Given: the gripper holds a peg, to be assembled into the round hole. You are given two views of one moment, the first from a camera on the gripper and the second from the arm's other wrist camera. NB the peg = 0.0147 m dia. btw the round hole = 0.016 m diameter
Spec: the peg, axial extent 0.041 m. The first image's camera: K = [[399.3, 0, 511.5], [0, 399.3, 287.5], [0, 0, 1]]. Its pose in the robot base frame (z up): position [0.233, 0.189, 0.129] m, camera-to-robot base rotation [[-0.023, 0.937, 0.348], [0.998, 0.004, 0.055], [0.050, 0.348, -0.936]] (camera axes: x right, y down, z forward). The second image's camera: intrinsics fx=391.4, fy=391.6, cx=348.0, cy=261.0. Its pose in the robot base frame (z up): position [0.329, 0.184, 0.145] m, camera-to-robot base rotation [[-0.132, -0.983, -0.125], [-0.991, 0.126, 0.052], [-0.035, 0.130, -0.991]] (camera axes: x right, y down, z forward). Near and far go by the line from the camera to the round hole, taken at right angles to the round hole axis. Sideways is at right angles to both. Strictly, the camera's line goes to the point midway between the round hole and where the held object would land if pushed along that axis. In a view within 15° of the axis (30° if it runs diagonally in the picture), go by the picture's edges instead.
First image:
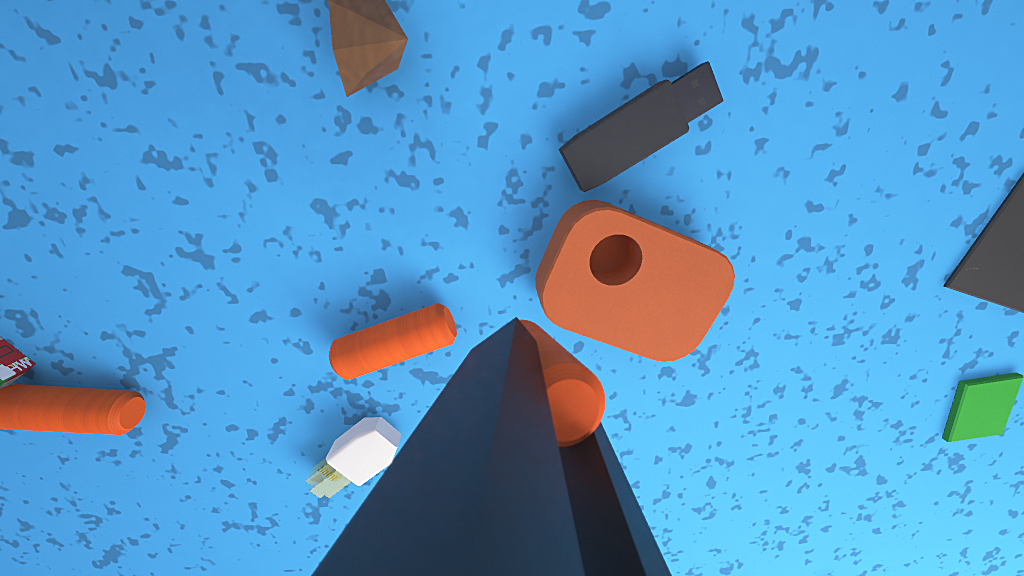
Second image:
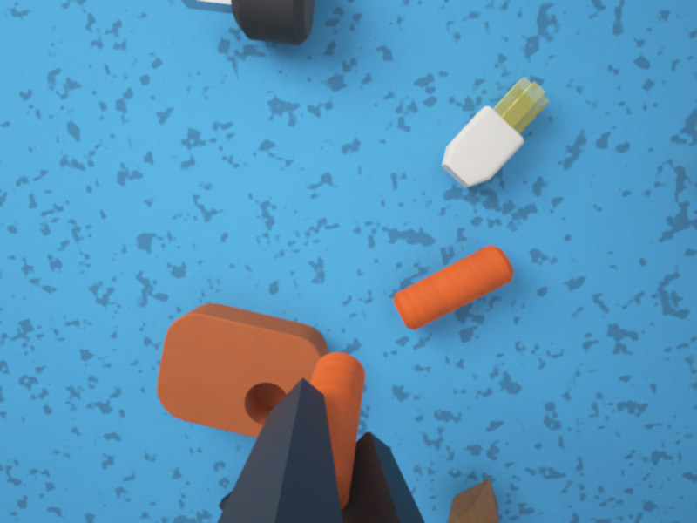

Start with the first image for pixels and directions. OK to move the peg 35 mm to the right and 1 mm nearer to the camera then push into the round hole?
Not yet. Tilt the peg's back end 12.7 degrees to the left and 8.5 degrees further from the camera, pivoting on its tip. Then make that move, and push it straight in.
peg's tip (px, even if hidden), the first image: (519, 345)
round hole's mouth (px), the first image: (615, 260)
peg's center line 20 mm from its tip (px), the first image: (537, 369)
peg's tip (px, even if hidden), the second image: (340, 369)
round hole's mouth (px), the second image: (266, 404)
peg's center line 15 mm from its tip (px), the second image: (332, 405)
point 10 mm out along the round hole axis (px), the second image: (259, 419)
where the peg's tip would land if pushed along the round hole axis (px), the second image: (344, 346)
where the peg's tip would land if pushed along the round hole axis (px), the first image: (514, 314)

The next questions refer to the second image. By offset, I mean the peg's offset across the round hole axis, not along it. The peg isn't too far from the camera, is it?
No, it isn't.
